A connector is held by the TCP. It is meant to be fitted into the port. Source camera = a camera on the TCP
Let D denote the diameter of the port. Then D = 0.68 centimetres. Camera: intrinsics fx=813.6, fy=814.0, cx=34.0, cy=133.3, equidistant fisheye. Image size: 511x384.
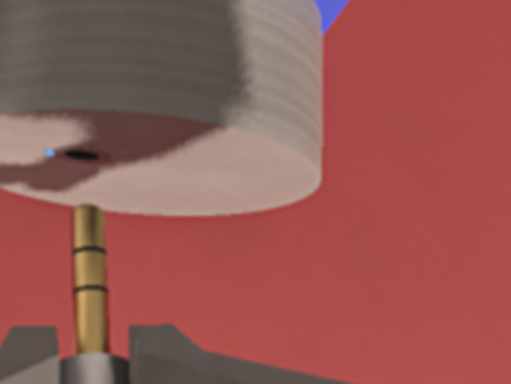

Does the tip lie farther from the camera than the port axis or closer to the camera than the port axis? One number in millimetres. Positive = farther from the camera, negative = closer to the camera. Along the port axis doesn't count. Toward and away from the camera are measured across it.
1
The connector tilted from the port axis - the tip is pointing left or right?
left
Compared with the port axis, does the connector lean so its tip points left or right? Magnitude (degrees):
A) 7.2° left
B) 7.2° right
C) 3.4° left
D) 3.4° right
A
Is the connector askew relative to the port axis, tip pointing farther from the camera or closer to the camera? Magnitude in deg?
16.0° farther
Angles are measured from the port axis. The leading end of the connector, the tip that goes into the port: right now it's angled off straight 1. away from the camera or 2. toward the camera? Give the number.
1
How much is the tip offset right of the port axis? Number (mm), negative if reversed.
2
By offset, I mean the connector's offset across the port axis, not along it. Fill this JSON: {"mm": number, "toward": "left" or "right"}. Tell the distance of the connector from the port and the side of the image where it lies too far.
{"mm": 2, "toward": "right"}
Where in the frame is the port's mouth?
x=81, y=155
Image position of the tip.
x=87, y=209
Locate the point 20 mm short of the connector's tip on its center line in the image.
x=91, y=309
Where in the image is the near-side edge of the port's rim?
x=82, y=150
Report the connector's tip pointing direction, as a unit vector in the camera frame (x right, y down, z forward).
[0.00, -0.84, 0.55]
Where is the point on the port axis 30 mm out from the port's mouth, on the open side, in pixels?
x=64, y=313
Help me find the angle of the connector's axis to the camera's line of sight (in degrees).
62.4
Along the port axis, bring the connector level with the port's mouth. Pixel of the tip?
x=93, y=157
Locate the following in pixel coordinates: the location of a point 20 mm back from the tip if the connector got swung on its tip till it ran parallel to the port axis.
x=75, y=315
